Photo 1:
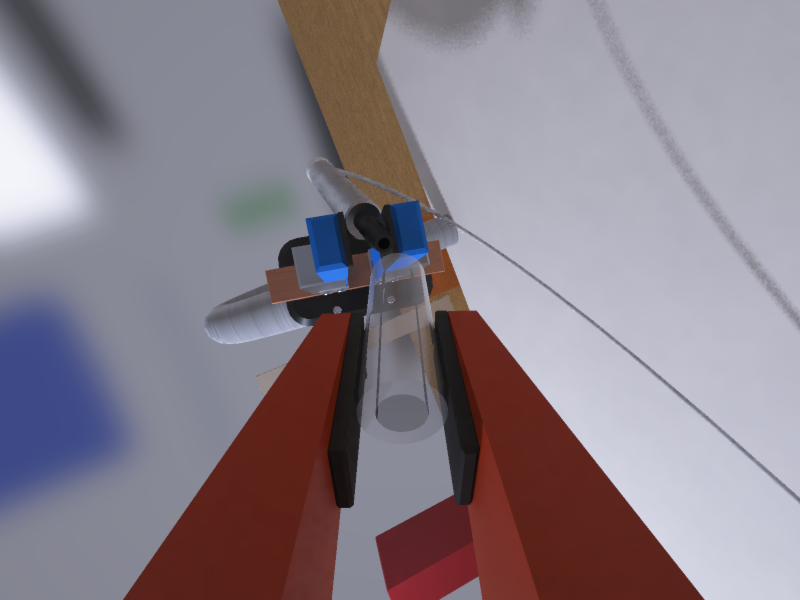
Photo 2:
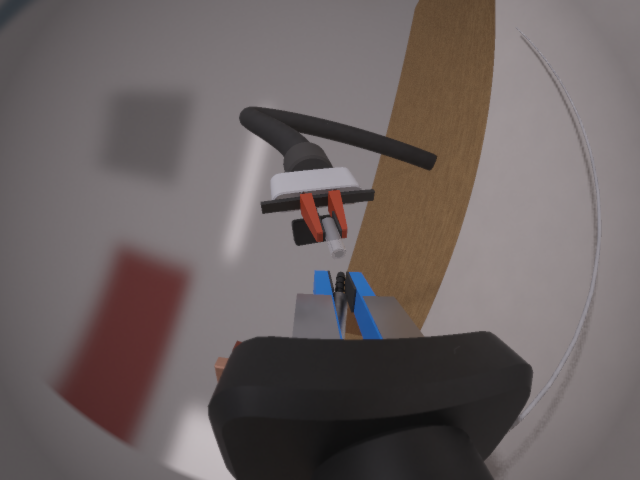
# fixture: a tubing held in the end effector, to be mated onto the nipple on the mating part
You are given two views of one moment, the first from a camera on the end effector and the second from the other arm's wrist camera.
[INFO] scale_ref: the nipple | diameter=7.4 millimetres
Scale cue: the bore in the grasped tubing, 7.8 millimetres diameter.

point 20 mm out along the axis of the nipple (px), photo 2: (342, 255)
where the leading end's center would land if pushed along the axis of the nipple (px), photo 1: (373, 246)
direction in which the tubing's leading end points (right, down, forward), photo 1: [-0.02, -0.51, 0.86]
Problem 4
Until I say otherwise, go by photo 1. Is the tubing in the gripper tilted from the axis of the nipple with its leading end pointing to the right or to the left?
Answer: right
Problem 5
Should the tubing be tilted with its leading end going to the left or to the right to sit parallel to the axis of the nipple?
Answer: left
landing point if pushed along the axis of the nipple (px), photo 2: (336, 273)
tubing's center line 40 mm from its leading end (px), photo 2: (328, 224)
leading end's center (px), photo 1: (397, 277)
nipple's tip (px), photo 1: (384, 243)
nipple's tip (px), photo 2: (341, 274)
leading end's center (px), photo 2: (338, 254)
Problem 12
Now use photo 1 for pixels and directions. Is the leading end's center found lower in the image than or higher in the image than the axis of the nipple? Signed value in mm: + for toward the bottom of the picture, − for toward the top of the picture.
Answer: 0
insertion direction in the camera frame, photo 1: [-0.35, -0.48, 0.81]
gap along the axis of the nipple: 21 mm
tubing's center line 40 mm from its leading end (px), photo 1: (401, 397)
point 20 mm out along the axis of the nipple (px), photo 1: (409, 271)
